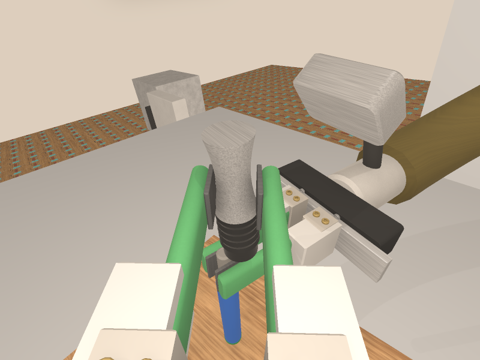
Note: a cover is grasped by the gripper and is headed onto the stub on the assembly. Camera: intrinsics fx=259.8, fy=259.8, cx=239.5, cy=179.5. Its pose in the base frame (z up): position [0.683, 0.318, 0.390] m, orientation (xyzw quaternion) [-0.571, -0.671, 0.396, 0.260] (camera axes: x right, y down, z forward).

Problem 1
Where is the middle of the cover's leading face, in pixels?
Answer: (240, 247)
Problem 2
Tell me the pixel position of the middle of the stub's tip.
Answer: (223, 252)
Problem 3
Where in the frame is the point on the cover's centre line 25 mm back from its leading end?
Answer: (237, 216)
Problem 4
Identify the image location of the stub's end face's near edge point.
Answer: (223, 257)
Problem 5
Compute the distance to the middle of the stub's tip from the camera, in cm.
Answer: 16.1 cm
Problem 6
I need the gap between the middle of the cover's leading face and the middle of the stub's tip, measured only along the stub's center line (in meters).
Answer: 0.0095 m
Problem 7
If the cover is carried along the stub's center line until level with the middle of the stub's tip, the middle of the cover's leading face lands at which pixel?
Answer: (241, 257)
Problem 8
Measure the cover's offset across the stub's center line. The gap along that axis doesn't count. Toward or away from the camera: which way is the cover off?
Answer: Toward the camera
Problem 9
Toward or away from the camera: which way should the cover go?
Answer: Away from the camera
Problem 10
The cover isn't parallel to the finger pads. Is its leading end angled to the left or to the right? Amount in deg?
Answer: Right, 3°
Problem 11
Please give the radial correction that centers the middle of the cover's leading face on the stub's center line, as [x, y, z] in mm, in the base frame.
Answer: [-1.6, -11.0, 1.1]
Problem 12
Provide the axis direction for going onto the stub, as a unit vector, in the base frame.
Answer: [-0.07, -0.09, -0.99]
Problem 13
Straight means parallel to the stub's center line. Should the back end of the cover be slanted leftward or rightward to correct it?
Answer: It should be slanted rightward.
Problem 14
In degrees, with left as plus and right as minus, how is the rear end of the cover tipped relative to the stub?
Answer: +2°
